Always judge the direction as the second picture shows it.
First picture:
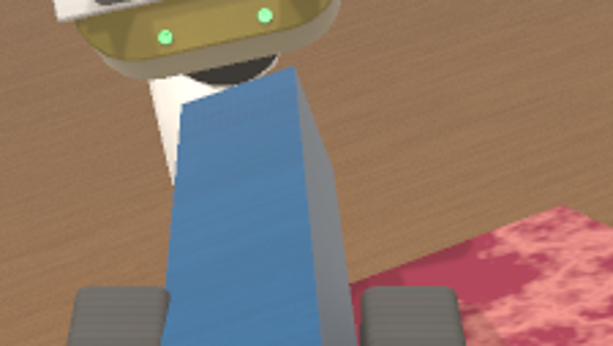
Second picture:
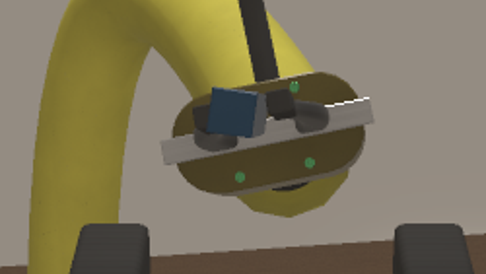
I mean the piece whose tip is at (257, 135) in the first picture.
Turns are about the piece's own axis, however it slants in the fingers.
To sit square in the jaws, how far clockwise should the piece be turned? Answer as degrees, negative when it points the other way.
-20
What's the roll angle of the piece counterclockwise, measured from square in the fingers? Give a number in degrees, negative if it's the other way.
-20
